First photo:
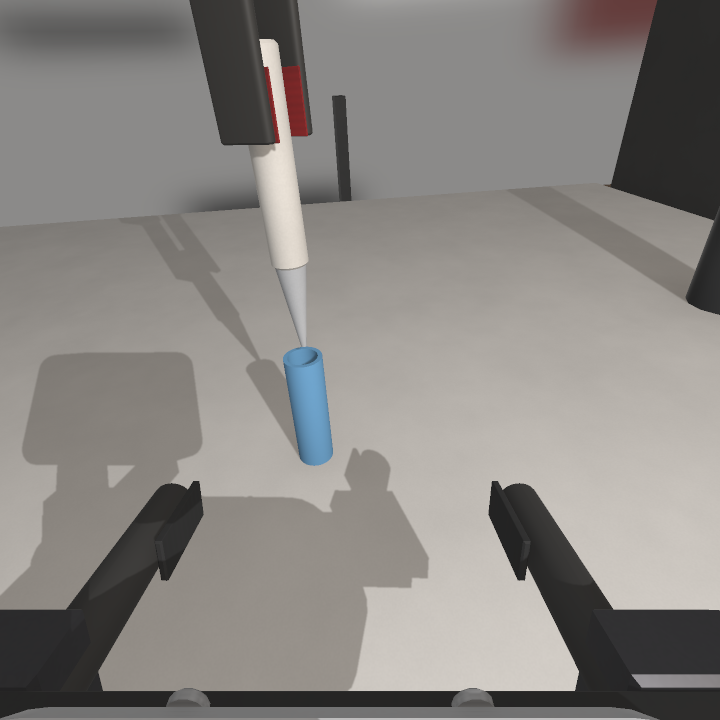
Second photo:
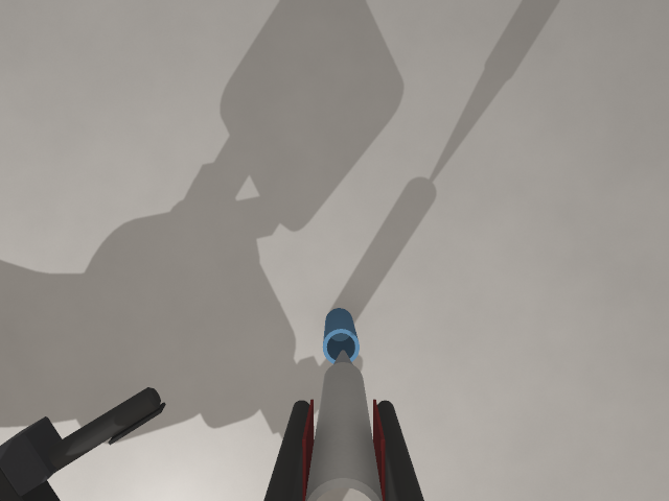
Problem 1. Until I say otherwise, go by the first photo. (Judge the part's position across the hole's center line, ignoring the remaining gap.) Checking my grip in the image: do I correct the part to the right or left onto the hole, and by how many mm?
Left, 1.2 mm

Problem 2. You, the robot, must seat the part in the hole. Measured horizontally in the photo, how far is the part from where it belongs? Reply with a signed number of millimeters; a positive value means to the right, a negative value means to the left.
+1.2 mm
